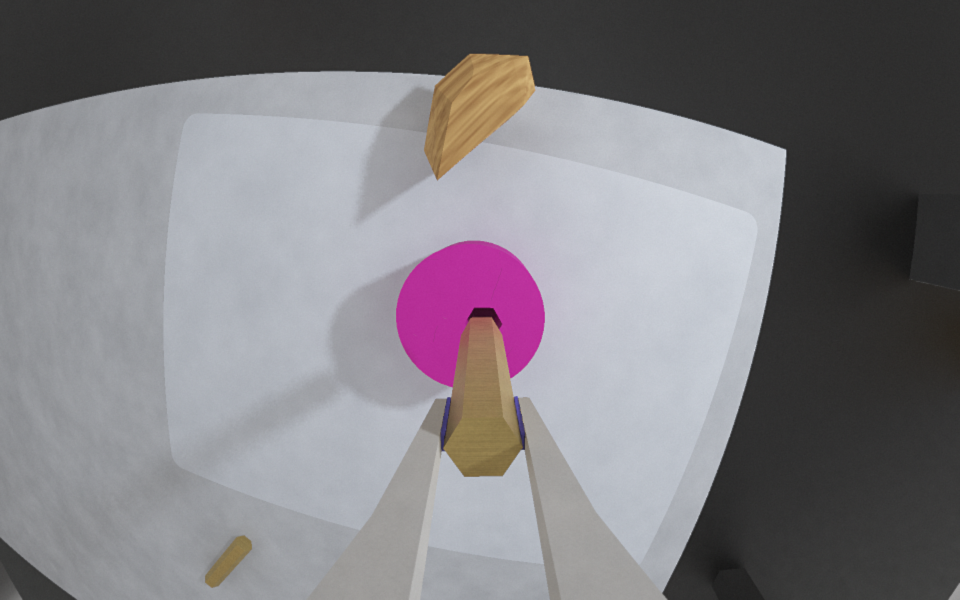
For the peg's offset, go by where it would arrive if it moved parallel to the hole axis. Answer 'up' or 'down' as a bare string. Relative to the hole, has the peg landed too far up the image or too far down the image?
up
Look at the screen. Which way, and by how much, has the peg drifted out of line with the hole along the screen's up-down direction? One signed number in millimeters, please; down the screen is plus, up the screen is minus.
-4.3 mm
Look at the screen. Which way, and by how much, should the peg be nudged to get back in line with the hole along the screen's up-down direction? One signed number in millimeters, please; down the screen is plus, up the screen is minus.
+4.3 mm
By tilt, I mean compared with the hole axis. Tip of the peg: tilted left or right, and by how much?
Left by 2.1°
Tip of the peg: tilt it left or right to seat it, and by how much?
Right by 2.1°
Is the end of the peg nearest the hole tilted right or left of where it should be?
left
